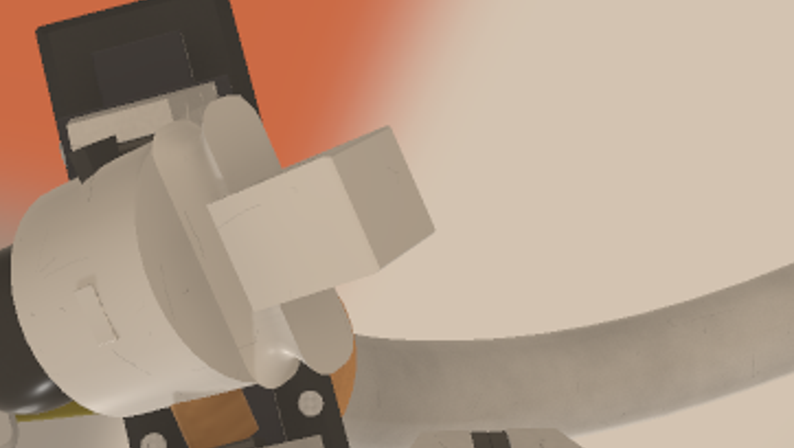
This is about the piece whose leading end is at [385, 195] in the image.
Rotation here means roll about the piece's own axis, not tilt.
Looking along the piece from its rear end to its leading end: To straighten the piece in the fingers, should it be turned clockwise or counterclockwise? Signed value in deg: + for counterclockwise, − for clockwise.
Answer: 17

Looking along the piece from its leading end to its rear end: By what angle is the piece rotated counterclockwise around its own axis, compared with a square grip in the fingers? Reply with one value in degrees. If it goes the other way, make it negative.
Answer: 17

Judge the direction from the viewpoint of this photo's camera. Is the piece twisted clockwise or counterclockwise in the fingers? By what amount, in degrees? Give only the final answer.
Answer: 17° counterclockwise
